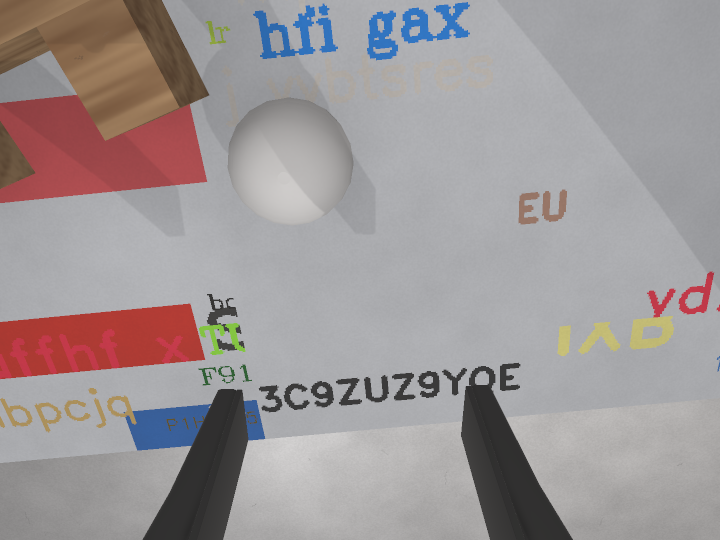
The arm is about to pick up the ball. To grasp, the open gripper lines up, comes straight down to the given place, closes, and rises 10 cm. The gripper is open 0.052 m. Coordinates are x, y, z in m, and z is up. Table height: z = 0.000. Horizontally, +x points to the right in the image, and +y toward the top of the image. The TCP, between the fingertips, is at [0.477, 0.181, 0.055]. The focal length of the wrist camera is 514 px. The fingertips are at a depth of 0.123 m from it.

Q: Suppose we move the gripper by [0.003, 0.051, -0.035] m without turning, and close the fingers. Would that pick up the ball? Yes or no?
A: No
